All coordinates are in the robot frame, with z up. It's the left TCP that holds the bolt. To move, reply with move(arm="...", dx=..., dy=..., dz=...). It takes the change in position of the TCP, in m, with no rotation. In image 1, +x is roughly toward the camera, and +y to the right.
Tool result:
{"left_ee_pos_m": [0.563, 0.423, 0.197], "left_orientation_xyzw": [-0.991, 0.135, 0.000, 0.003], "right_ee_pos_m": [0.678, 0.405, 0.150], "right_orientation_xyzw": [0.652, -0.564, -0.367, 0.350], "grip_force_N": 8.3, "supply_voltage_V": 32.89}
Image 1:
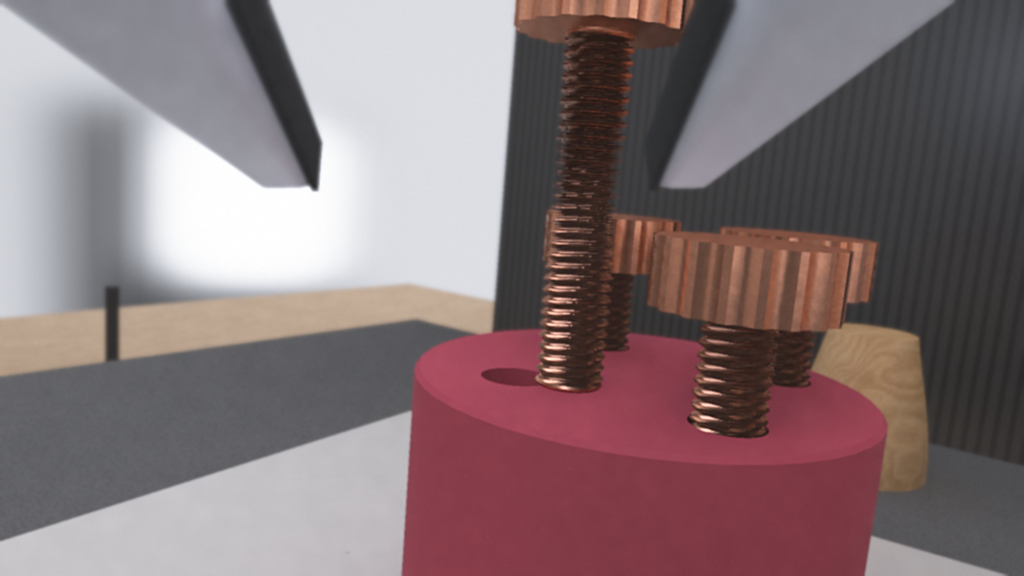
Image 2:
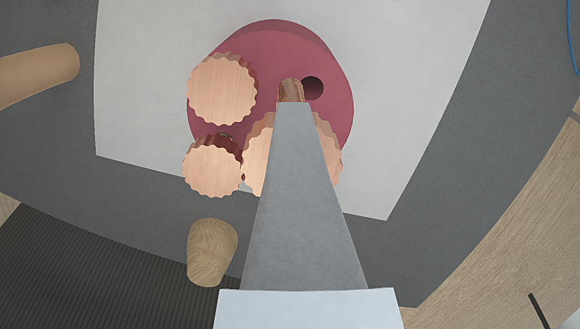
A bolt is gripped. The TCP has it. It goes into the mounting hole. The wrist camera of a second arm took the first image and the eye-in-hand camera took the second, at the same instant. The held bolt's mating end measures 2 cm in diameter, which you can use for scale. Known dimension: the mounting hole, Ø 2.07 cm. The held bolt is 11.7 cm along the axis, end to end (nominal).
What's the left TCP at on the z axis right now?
0.197 m
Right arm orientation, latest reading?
[0.652, -0.564, -0.367, 0.350]
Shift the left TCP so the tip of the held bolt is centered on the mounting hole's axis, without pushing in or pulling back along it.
move(arm="left", dx=-0.004, dy=-0.016, dz=0.000)
